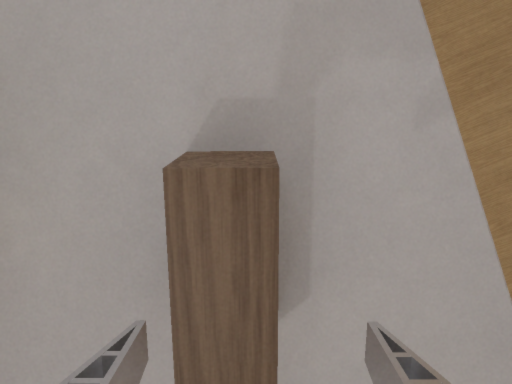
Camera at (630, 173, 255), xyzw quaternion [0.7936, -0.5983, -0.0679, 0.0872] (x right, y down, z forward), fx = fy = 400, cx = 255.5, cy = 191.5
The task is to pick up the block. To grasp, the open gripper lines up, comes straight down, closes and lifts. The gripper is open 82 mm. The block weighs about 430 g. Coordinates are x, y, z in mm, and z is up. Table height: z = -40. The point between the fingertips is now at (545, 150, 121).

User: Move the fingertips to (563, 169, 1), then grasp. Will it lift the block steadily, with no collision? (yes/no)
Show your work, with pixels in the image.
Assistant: Open fingertips: (173, 203) and (299, 203)
Their height above the table: 41 mm
Way in: clear.
The fingers overlap it by 37 mm from their tips.
Width at the pads: 64 mm
Once gripped, the pads press on it head-on.
Weight: about 430 g
Center of mass: (228, 262), 42 mm horizontally from the middle of where it's gripped
The pads can hold that.
Answer: yes

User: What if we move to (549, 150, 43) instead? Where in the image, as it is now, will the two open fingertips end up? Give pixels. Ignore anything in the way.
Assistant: (185, 255) and (331, 256)

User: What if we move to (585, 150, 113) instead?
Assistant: (175, 237) and (395, 238)

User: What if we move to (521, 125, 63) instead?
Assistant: (211, 328) and (365, 329)

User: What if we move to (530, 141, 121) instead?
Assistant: (161, 380) and (375, 381)
